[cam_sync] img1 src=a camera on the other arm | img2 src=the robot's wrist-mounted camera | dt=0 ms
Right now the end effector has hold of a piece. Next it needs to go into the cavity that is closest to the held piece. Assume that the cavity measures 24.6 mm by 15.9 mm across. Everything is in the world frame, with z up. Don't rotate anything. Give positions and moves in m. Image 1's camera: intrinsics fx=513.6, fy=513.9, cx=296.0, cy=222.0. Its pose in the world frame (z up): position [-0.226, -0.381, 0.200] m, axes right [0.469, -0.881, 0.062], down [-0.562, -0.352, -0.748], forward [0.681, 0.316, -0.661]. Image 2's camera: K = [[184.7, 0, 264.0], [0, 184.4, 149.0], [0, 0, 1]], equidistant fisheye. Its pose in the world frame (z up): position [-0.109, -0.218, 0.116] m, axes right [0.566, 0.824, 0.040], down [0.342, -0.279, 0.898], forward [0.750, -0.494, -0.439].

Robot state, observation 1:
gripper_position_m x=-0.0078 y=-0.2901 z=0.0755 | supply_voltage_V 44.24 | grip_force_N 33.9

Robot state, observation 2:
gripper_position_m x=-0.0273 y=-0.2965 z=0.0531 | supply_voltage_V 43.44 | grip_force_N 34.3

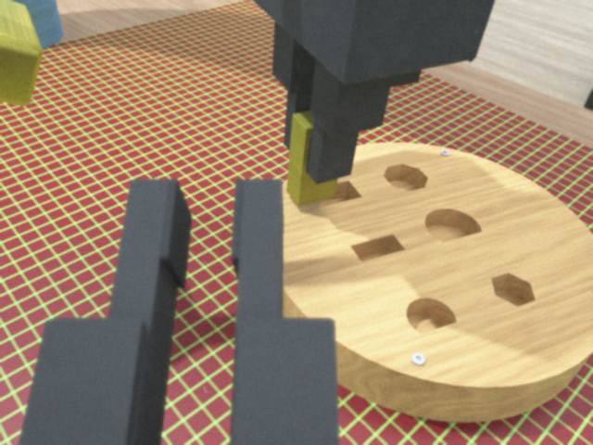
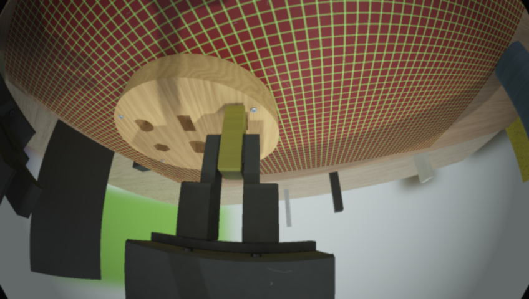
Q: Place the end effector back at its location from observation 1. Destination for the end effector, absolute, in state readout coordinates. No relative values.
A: x=-0.0078 y=-0.2901 z=0.0755
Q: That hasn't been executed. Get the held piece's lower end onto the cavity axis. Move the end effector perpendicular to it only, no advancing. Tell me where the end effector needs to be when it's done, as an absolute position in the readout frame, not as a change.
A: x=-0.0150 y=-0.3061 z=0.0531
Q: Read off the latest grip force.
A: 34.3 N
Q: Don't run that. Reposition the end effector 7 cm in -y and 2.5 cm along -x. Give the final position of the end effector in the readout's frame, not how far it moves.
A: x=-0.0523 y=-0.3665 z=0.0531
